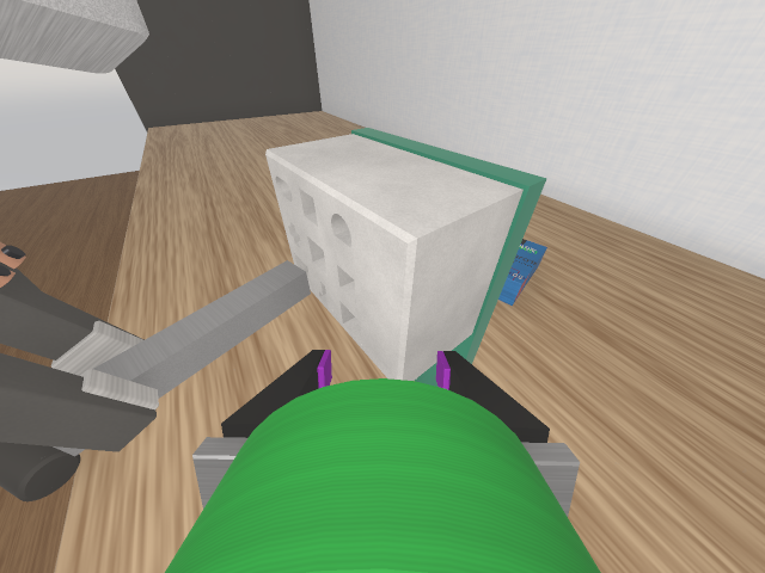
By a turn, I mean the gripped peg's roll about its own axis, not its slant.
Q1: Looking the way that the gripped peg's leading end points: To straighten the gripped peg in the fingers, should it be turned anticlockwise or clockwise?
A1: anticlockwise
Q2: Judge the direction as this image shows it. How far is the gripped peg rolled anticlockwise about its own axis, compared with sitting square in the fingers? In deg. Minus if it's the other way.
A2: -8
